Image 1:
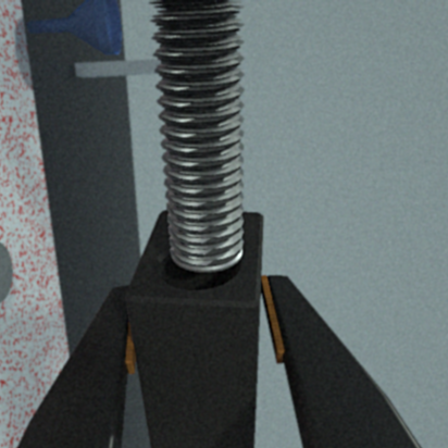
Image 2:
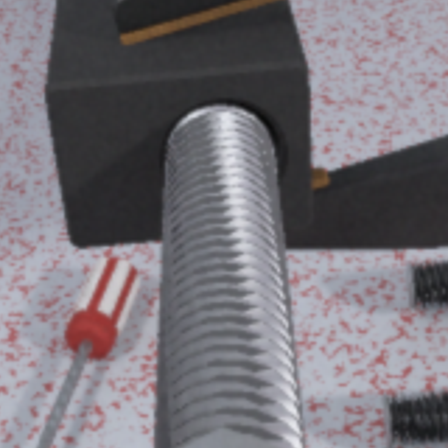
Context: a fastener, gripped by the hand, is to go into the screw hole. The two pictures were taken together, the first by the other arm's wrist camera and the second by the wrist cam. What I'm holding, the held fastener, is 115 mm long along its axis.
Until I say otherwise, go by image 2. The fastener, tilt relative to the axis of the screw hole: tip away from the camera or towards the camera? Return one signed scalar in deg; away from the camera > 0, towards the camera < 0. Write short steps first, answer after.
If it were straight, the fastener would be seen about 27° from end-on
It's seen about 27° from end-on
Its rear end leans 27 - 27 = 0°
So: 0
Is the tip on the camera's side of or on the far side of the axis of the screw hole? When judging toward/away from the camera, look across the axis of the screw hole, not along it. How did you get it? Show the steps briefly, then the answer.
Image 2: tip at (219, 153), screw hole at (224, 158)
Image 1: tip at (206, 254), screw hole at (197, 263)
Let g be the gap along the axis, d the offset away from image 2's camera, and s the offset to the right in image 2
s ≈ -0.6 mm
In image 2 it looks -1.1 mm out along the axis: 0.46 g + 0.89 d = -1.1
In image 1 it looks 2.4 mm out along the axis: 0.82 g + 0.07 d - 0.57 s = 2.4
Solving: g = 2.7 mm, d = -2.7 mm
So: Camera's side
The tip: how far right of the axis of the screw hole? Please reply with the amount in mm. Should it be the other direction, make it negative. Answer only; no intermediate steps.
-0.6
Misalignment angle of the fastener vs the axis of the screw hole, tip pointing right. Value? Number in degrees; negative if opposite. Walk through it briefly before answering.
Tip at (219, 153)
50 mm back along its center line: (225, 309)
If it were straight, that would be at (239, 306)
The difference has a component of 14.8 px left
At about 6.71 px/mm, that's 14.8 / 6.71 = 2.2 mm
Its rear end leans asin(2.2 / 50) = 3° that way, so its tip points right
So: 3
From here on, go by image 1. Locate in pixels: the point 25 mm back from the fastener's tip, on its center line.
(203, 166)
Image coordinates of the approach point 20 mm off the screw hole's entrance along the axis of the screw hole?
(193, 198)
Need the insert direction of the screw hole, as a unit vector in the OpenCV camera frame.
[0.05, 0.82, 0.57]
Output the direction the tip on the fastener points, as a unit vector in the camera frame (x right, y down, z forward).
[0.05, 0.85, 0.53]
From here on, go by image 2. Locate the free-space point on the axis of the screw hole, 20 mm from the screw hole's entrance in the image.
(231, 212)
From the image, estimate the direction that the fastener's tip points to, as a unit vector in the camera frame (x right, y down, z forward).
[-0.01, -0.62, 0.78]
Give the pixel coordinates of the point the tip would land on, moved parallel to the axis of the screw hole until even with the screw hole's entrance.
(218, 146)
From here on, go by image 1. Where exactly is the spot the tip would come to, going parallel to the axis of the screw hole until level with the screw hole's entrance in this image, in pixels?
(207, 262)
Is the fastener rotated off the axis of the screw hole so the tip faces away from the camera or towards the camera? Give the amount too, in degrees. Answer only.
3° towards
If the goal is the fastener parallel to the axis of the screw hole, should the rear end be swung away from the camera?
No
